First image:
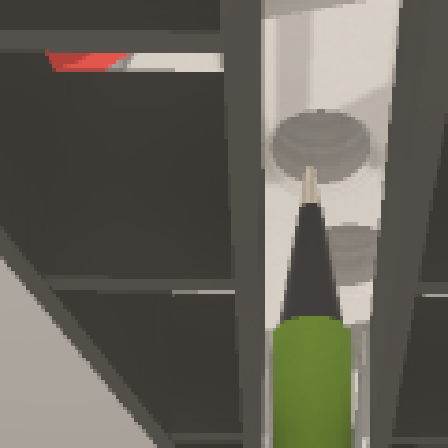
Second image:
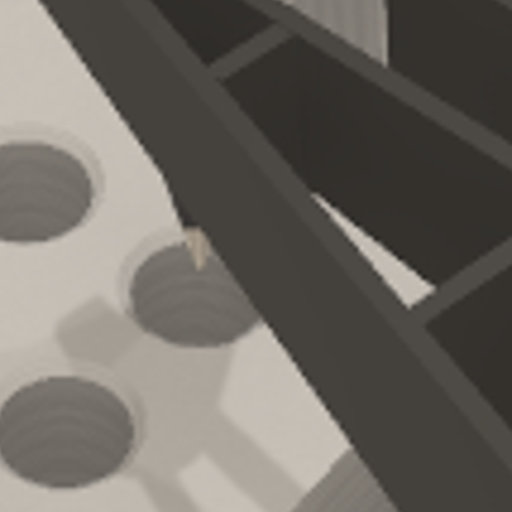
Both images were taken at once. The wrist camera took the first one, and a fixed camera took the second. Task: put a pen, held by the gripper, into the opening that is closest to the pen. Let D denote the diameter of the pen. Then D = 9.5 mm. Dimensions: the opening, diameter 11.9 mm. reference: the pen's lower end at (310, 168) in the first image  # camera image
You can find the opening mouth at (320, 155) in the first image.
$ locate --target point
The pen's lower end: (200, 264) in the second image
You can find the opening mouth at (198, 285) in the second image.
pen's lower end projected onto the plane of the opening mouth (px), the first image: (310, 162)
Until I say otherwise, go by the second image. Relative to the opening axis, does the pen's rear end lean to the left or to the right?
left
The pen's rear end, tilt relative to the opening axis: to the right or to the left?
left
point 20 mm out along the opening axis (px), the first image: (320, 296)
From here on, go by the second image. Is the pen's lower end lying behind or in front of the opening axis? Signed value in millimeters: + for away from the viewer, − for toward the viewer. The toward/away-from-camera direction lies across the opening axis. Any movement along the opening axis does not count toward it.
1.6
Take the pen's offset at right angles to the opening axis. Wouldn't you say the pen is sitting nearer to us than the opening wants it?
No
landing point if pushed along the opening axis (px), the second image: (200, 270)
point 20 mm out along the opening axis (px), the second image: (202, 130)
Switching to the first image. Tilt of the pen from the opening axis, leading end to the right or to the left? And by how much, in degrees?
0 deg
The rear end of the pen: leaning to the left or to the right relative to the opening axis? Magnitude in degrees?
0 deg
